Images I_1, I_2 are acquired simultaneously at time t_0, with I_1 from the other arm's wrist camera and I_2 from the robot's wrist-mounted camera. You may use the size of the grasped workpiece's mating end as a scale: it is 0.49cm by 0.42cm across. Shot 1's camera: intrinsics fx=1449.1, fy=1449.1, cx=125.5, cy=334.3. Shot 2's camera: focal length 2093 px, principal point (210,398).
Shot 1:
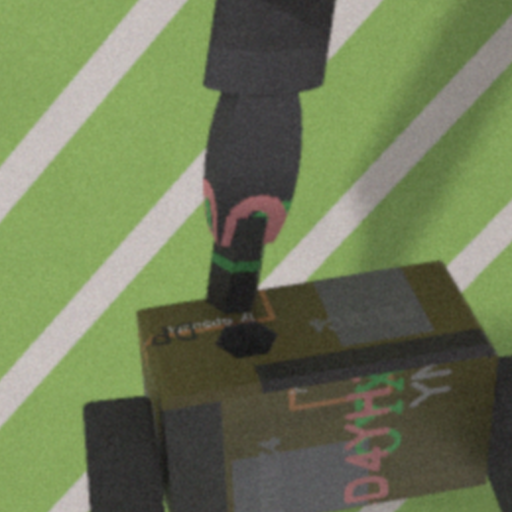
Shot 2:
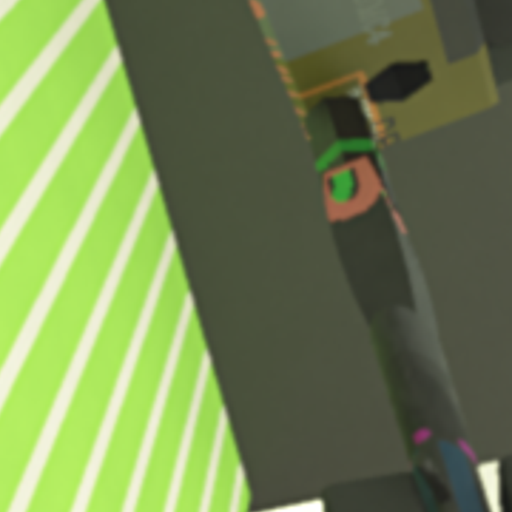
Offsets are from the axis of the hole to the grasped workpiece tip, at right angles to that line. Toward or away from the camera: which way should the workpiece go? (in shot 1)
Toward the camera
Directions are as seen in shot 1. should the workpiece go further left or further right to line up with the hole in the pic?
further right
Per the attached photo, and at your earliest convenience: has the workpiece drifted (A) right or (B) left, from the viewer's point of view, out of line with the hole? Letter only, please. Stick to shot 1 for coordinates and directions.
B
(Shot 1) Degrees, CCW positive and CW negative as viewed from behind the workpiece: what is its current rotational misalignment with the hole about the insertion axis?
5.0°
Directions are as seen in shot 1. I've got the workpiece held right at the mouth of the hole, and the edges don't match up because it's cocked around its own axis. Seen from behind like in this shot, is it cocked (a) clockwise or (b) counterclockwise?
b
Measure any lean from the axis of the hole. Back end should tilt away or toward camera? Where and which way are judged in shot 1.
toward
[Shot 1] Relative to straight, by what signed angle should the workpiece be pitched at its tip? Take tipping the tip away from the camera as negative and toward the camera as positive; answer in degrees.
-3.4°
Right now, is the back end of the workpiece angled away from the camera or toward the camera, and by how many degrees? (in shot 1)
Away from the camera, 3.4 degrees
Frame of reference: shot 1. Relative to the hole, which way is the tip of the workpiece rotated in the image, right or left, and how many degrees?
Left, 9.6 degrees
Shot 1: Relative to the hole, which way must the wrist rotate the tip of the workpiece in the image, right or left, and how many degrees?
Right, 9.6 degrees
